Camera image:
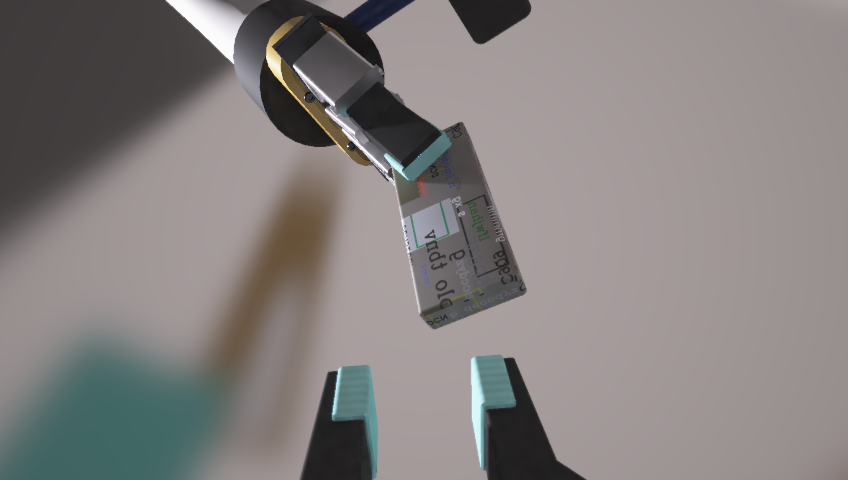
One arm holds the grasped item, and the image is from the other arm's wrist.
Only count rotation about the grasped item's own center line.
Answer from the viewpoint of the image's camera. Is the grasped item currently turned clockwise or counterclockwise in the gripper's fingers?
clockwise

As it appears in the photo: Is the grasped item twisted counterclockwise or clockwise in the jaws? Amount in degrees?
clockwise, 5 degrees

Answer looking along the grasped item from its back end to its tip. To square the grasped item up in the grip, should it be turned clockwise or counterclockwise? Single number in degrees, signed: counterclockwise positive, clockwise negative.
-5
